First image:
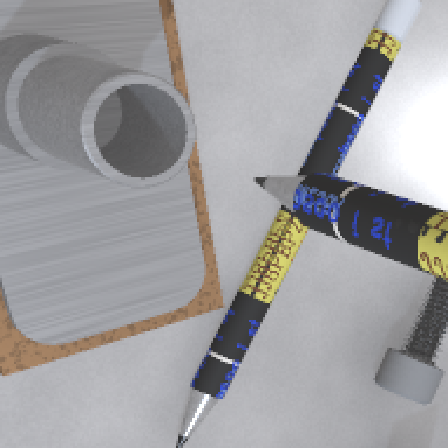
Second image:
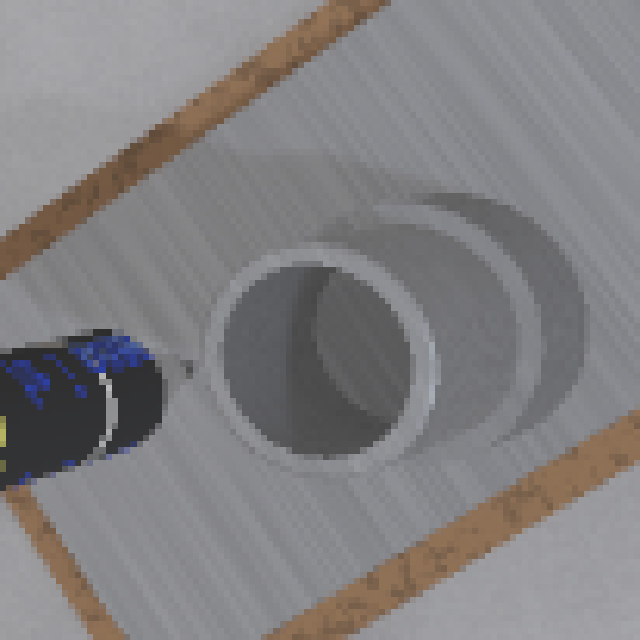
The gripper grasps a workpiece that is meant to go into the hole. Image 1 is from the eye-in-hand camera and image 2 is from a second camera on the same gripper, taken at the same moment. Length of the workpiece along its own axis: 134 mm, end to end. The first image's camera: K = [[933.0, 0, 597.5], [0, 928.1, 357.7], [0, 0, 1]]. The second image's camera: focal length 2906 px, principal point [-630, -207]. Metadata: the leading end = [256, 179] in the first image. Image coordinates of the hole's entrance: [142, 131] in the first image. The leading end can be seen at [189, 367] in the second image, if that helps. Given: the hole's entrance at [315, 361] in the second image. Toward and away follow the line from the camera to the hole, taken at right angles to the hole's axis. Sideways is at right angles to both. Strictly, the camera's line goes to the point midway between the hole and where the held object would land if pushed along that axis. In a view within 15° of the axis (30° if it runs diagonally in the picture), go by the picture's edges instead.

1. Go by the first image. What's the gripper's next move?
It's lined up and straight, so guide it straight in.
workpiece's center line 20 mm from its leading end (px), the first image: [333, 206]
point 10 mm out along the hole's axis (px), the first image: [171, 141]
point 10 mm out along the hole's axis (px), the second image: [275, 373]
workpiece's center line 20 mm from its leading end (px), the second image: [87, 396]
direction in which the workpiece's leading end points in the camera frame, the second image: [0.59, 0.06, 0.81]
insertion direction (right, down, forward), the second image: [0.59, 0.06, 0.81]
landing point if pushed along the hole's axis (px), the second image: [327, 328]
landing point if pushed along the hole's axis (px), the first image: [154, 144]
